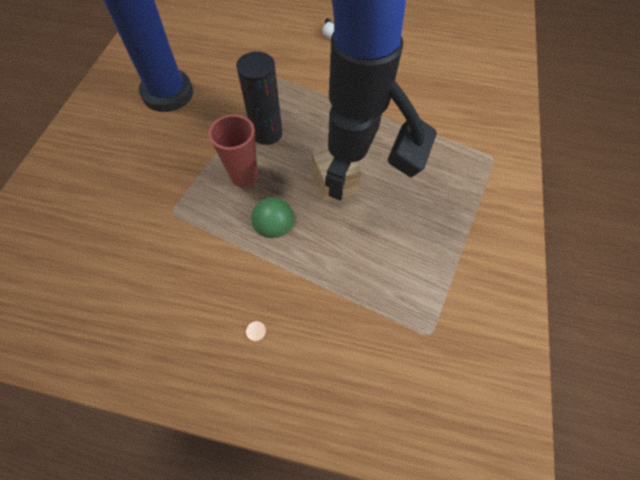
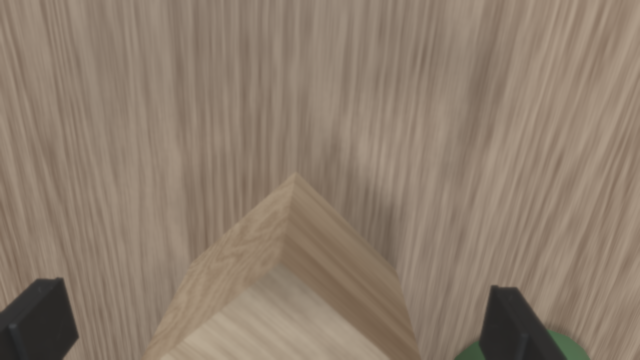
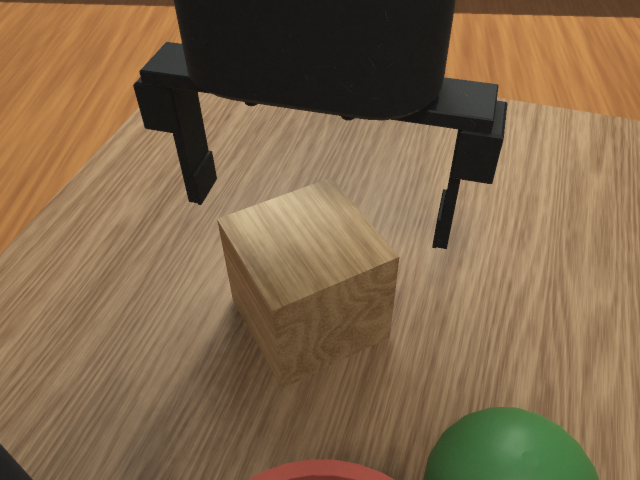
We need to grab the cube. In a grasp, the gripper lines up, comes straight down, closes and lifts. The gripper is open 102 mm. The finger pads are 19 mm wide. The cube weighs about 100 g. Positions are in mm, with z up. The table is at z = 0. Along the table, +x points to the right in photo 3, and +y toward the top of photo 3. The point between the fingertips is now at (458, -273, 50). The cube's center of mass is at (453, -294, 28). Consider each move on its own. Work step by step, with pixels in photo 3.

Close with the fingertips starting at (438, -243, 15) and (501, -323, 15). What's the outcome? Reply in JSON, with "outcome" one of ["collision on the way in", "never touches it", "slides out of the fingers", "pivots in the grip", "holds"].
Open fingertips: (279, 221) and (421, 353)
Their height above the table: 15 mm
Way in: clear.
The fingers overlap it by 40 mm from their tips.
Width at the pads: 57 mm
Once gripped, the pads press on it about 5° from head-on.
Weight: about 100 g
Center of mass: (307, 280), 21 mm horizontally from the middle of where it's gripped
The pads can hold that.
Answer: {"outcome": "holds"}

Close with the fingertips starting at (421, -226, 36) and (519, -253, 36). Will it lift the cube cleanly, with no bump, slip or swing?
Open fingertips: (246, 169) and (447, 203)
Their height above the table: 36 mm
Way in: clear.
Between the pads: nothing. They close 8 mm to the side of it.
Answer: No.

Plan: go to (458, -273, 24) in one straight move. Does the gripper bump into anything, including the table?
Path of the gripper's tip: (318, 211) to (319, 252)
Height above the table: 50 mm to 24 mm
Nothing is in the way.
Answer: No

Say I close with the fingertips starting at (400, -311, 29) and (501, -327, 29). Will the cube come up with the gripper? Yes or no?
Open fingertips: (180, 311) and (425, 341)
Their height above the table: 29 mm
Way in: clear.
The fingers overlap it by 26 mm from their tips.
They meet a corner or a slope.
That's too steep for friction to hold.
Answer: No

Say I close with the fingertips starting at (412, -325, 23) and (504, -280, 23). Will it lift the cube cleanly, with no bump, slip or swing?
Open fingertips: (206, 347) and (417, 263)
Their height above the table: 23 mm
Way in: clear.
The fingers overlap it by 32 mm from their tips.
Width at the pads: 55 mm
Once gripped, the pads press on it head-on.
Weight: about 100 g
Center of mass: (307, 280), 10 mm horizontally from the middle of where it's gripped
The pads can hold that.
Answer: Yes
